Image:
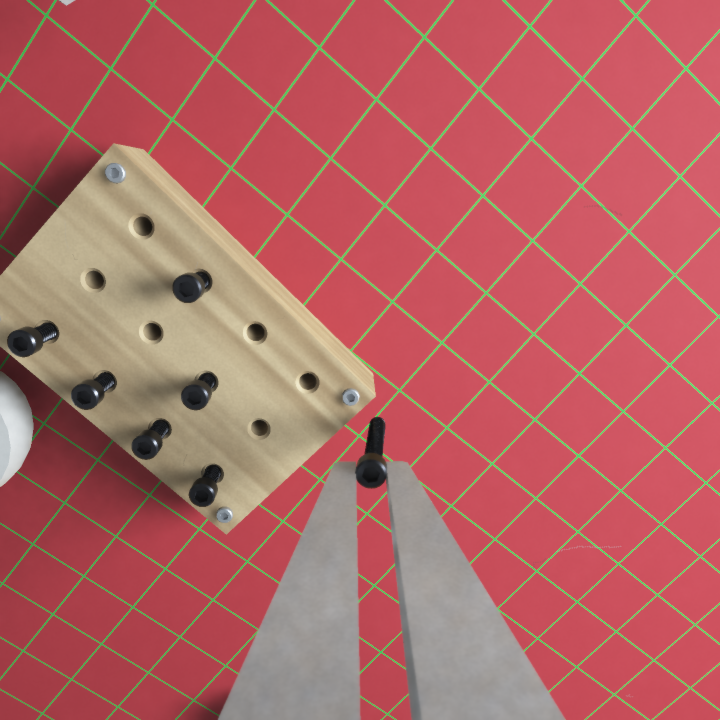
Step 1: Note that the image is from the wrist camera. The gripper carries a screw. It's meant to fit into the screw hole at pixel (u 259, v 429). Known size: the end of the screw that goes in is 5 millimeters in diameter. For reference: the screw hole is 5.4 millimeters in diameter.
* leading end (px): [377, 423]
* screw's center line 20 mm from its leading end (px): [374, 448]
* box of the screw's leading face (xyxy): [369, 416, 385, 431]
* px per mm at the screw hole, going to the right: 3.2
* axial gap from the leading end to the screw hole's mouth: 4 mm
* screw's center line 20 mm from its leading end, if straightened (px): [380, 451]
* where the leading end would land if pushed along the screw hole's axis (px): [377, 418]
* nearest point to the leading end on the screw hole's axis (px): [256, 434]
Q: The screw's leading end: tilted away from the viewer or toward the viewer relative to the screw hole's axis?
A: away
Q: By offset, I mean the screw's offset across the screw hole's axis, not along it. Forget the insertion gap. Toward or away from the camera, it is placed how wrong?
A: Too much toward the camera
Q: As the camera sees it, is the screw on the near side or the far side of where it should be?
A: the near side
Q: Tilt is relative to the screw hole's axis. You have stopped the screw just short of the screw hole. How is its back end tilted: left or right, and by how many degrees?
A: Left, 5°
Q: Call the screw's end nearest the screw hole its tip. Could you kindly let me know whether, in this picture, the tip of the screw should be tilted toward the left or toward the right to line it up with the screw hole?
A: The tip should be tilted toward the left.
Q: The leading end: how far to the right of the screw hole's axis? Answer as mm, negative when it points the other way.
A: 36
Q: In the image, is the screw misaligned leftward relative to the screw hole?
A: No
